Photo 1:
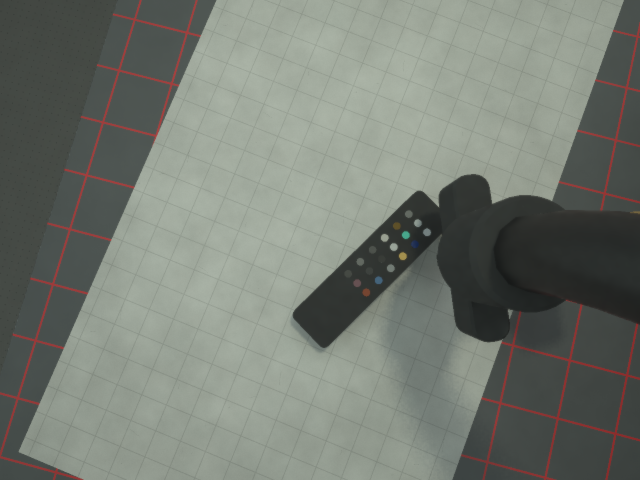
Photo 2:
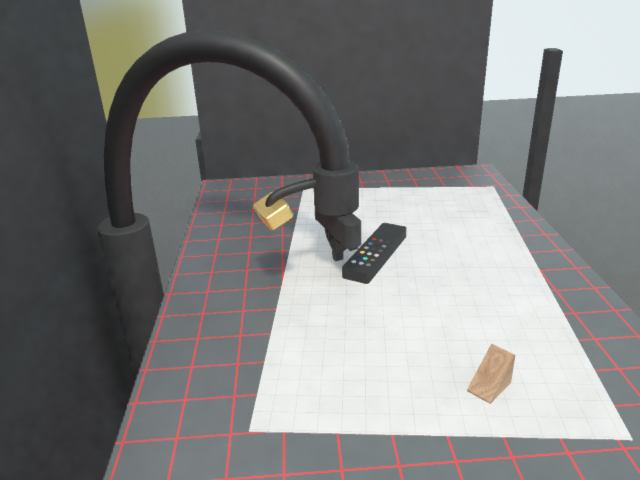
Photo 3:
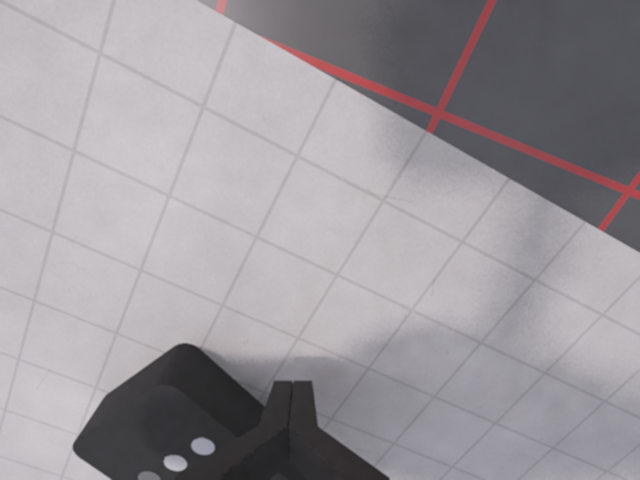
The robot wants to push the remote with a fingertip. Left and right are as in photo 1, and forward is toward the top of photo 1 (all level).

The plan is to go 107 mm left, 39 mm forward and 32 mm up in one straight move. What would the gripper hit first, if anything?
The remote
